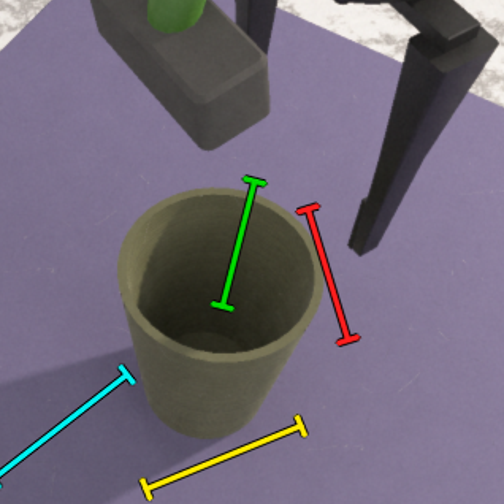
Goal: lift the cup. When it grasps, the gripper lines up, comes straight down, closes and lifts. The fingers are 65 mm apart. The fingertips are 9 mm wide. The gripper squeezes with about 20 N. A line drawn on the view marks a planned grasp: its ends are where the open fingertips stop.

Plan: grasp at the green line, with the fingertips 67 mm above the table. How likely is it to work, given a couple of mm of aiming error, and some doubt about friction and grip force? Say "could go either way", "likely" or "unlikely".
likely
